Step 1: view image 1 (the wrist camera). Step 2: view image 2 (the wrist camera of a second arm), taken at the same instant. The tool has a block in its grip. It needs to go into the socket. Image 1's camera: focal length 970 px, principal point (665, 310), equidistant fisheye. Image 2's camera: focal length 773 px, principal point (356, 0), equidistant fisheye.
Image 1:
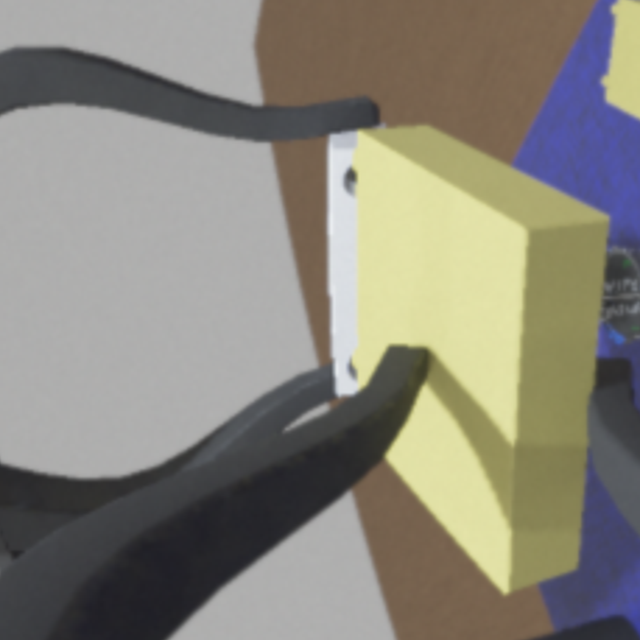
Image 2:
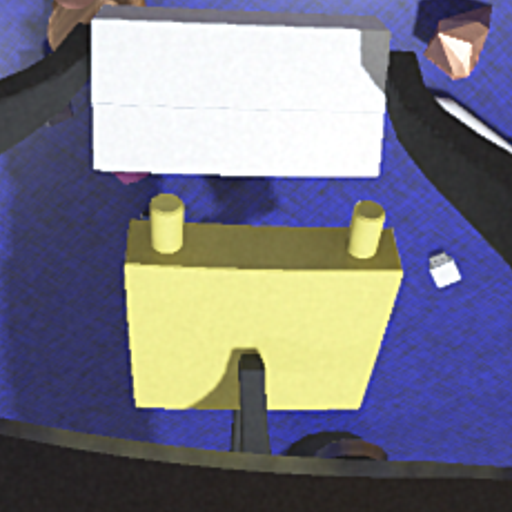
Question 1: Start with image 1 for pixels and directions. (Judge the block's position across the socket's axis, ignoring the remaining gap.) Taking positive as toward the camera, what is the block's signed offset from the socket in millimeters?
+7 mm

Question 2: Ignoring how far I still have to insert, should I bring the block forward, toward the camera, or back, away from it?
I should bring it back.

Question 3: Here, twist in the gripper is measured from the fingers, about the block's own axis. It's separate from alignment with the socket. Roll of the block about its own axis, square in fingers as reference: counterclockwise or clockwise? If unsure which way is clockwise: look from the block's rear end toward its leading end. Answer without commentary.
clockwise

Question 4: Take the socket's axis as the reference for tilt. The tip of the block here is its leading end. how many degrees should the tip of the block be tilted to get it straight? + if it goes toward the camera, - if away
-4.6°

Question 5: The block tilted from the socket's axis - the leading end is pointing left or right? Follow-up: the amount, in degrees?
left, 18.2°
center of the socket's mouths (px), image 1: (362, 276)
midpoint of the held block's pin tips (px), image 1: (365, 259)
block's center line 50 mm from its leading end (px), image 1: (478, 357)
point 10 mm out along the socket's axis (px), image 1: (365, 292)
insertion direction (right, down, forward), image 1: [-0.34, -0.36, 0.87]
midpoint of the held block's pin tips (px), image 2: (269, 207)
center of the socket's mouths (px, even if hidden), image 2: (236, 161)
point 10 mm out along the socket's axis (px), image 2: (235, 205)
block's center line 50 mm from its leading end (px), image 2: (252, 342)
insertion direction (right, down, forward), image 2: [0.08, -0.98, -0.18]
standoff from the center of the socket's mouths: 10 mm
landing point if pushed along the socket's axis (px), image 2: (271, 162)
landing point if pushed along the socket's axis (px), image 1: (362, 244)

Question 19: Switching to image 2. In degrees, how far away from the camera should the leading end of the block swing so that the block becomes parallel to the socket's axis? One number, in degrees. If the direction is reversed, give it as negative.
+18.5
